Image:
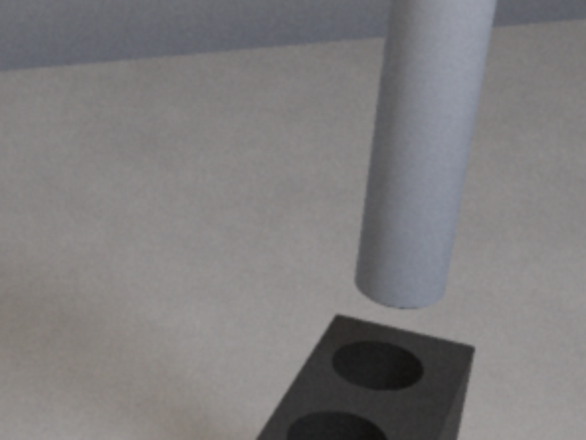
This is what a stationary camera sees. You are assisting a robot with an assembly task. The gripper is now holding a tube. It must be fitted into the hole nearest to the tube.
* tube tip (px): (399, 288)
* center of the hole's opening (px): (377, 365)
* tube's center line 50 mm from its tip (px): (429, 90)
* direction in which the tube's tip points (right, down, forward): [-0.10, 0.81, 0.58]
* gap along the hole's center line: 20.6 mm
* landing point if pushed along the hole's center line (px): (388, 359)
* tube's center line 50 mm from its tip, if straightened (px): (428, 90)
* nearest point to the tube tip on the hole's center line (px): (387, 293)
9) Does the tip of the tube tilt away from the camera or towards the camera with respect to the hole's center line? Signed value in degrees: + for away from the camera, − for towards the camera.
0
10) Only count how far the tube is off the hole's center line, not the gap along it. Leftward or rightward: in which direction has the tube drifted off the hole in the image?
Rightward
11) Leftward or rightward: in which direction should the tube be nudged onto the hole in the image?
Leftward
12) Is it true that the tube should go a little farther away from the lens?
No
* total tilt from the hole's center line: 0°
